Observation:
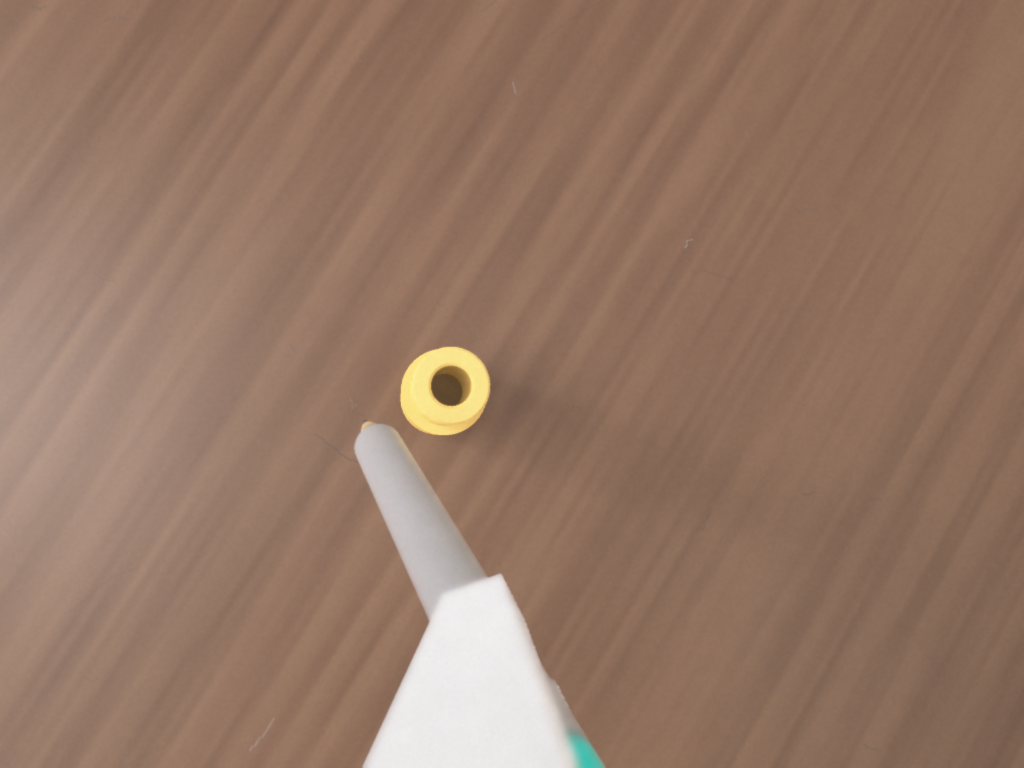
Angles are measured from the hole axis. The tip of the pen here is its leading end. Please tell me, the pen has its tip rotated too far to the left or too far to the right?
Too far to the left.

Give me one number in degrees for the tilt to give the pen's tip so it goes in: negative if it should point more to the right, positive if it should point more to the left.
-11°

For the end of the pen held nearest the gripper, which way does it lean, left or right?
right

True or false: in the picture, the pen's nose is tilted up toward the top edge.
True

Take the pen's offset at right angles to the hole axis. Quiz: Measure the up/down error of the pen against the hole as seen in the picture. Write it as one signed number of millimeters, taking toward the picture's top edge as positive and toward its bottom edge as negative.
-7 mm

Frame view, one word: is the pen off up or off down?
down

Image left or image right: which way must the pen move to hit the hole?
Image right
